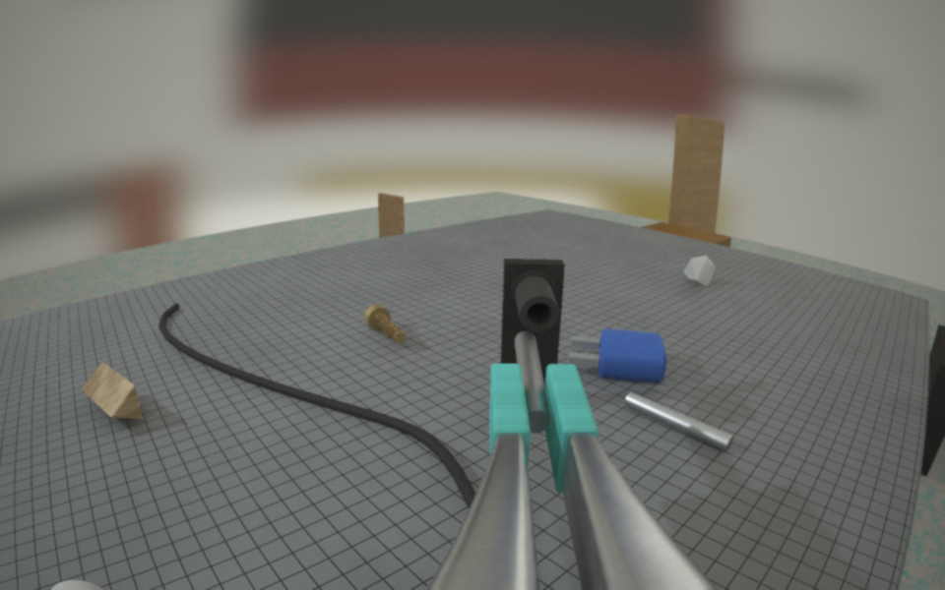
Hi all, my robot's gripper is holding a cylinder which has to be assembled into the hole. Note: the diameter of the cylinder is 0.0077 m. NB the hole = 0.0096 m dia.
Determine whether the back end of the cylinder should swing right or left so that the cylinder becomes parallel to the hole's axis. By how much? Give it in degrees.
Right, 1°

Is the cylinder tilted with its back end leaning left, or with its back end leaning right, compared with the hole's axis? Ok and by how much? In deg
Left, 1°

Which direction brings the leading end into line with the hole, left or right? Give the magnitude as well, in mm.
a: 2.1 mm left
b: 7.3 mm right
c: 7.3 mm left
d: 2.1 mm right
b

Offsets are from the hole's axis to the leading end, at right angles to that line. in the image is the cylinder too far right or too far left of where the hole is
too far left

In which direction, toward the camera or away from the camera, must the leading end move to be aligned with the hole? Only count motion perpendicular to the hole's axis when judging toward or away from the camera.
Toward

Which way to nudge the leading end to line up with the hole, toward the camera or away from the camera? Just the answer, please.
Toward

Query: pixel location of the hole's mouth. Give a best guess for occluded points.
[539, 314]

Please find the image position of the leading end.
[525, 340]

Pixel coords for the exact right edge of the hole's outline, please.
[551, 311]

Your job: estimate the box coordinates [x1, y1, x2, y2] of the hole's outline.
[526, 302, 552, 326]

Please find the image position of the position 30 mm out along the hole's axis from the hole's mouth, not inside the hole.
[548, 348]

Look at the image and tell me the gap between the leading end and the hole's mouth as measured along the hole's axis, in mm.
7.6 mm

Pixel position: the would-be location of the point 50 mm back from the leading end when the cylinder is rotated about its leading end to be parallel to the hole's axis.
[538, 412]

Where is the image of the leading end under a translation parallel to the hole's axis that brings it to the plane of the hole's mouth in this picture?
[523, 332]

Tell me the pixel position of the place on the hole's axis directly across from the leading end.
[541, 322]
